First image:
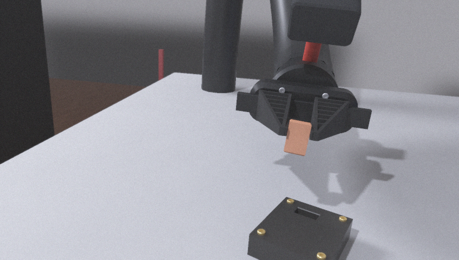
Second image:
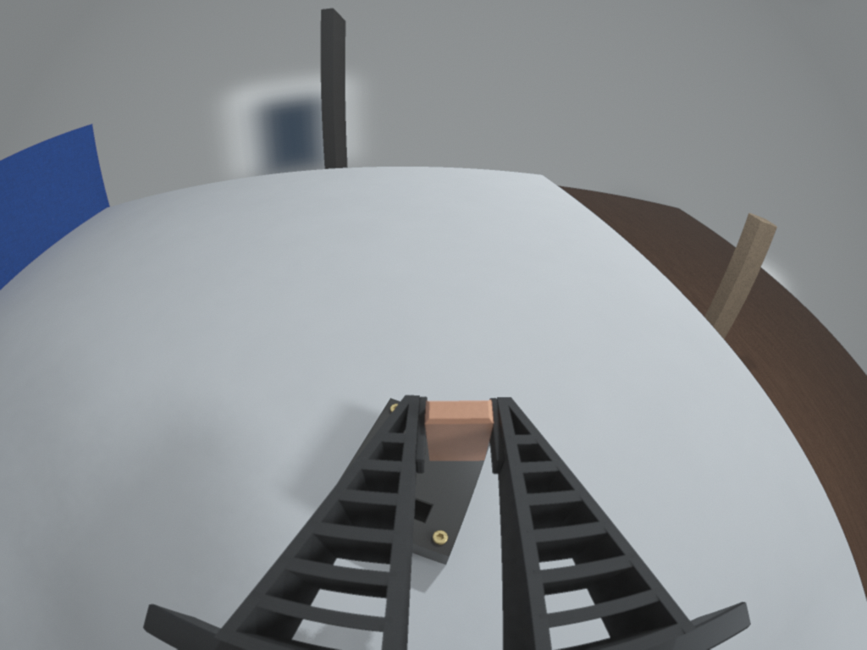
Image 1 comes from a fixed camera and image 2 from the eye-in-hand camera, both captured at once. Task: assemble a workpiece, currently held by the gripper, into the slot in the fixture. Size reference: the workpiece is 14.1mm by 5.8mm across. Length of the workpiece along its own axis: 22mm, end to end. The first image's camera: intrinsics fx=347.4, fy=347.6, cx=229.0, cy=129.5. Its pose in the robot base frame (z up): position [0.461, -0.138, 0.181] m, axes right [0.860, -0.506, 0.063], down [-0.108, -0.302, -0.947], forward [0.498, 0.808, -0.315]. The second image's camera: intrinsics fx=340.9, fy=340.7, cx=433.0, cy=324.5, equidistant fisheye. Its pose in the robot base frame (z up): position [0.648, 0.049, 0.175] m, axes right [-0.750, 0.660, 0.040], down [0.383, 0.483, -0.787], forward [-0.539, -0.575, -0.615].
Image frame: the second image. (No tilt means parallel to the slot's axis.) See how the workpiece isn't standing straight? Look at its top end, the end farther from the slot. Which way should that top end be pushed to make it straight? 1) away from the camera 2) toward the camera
1
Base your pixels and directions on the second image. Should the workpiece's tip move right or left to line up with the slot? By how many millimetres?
Left, 13.8 mm
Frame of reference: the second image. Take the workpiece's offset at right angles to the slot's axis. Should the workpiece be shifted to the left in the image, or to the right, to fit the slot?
It should be shifted to the left.
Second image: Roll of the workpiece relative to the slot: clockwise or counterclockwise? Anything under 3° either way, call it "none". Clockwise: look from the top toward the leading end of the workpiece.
Counterclockwise
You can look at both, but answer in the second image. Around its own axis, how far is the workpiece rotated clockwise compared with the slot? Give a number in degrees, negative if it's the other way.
-19
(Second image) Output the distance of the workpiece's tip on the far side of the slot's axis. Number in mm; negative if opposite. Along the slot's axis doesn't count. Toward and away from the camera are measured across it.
-0.3
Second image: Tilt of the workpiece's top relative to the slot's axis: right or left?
Left
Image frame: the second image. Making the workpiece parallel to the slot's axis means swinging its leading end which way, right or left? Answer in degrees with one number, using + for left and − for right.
+4
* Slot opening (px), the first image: (306,213)
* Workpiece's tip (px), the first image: (294,153)
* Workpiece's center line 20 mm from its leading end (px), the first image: (300,124)
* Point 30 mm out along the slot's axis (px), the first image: (312,173)
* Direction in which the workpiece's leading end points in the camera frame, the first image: [-0.16, 0.96, 0.22]
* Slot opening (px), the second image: (408,506)
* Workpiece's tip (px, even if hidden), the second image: (457,452)
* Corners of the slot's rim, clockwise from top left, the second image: (392,490), (432,504), (424,522), (383,506)
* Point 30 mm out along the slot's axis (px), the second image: (405,469)
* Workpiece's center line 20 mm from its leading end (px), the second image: (458,413)
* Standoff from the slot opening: 42.5 mm
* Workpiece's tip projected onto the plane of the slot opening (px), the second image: (445,509)
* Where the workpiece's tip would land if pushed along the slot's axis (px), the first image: (286,209)
